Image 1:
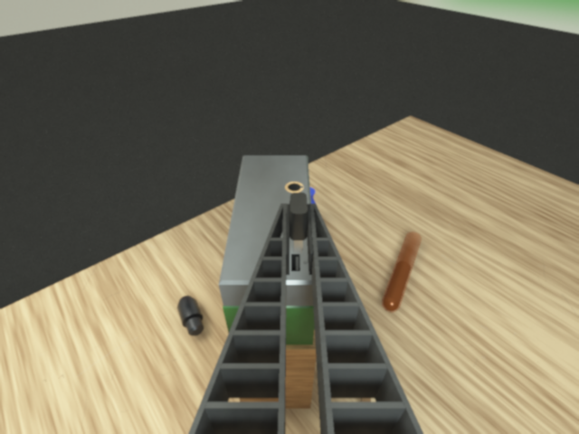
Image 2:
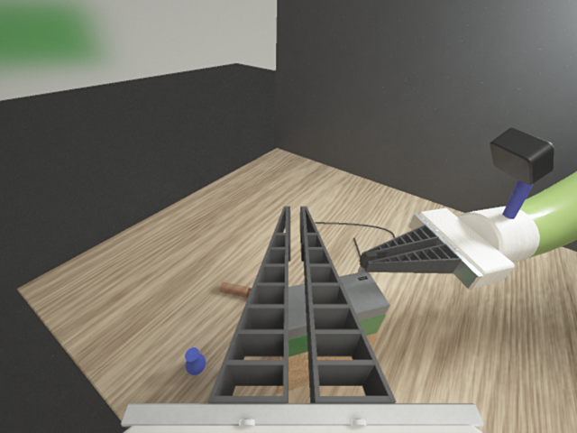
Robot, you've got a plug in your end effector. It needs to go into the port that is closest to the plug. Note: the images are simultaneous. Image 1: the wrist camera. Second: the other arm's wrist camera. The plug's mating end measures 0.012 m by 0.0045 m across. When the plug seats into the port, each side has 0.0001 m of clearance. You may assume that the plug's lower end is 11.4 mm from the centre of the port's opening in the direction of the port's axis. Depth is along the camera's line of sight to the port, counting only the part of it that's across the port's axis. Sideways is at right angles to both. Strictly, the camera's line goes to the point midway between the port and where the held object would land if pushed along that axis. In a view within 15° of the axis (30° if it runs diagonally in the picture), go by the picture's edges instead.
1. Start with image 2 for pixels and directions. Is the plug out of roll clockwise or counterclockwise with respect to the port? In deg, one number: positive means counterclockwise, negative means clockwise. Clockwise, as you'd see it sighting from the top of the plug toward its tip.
0

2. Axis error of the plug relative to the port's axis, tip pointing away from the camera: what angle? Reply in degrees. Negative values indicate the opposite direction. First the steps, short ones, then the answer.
If it were straight, the plug would be seen about 43° from end-on
It's seen about 48° from end-on
Its top leans 48 - 43 = 5° away from the camera, so its tip points towards the camera
Answer: -5
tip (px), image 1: (297, 243)
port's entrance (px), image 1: (295, 262)
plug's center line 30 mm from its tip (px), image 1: (298, 204)
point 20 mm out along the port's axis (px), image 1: (296, 236)
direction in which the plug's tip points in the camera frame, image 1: [0.00, 0.66, 0.75]
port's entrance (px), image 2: (362, 278)
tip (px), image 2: (362, 272)
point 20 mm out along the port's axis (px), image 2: (366, 267)
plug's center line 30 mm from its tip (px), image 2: (371, 254)
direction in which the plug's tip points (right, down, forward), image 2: [-0.16, 0.79, 0.59]
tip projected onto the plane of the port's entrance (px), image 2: (360, 278)
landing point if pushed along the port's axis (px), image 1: (297, 258)

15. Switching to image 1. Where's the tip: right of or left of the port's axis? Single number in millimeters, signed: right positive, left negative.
0.9

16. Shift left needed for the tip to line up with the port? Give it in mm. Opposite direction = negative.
0.9
